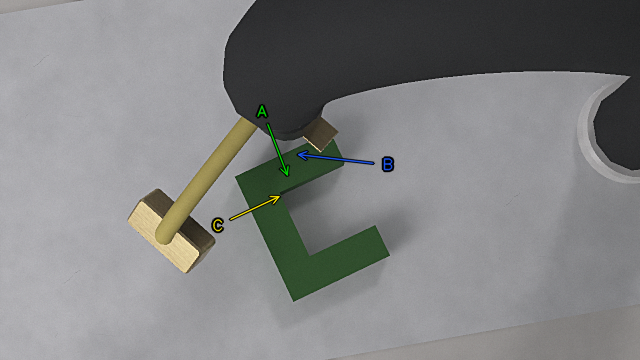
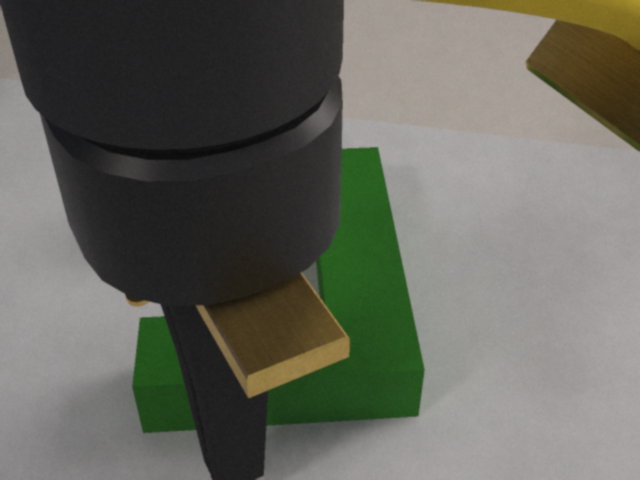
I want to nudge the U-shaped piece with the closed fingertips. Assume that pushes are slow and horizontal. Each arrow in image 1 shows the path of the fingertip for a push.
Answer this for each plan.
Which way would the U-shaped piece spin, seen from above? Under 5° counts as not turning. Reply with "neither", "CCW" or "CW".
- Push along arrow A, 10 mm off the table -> neither
